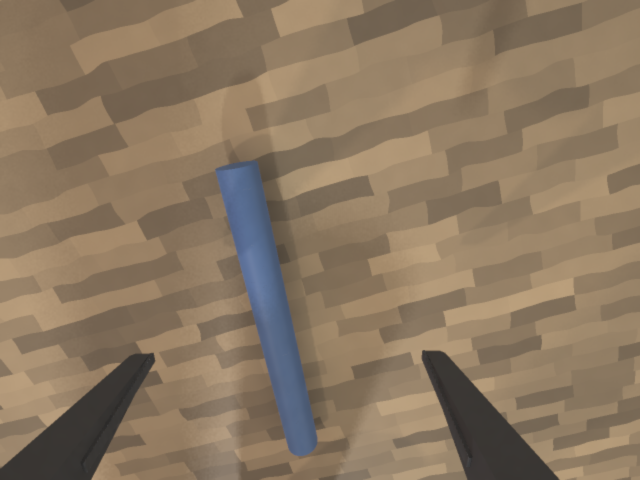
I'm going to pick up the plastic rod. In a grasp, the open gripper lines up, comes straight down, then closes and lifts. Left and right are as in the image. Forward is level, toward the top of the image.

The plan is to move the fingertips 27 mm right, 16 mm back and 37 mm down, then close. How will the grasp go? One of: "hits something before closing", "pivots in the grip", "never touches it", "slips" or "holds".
holds
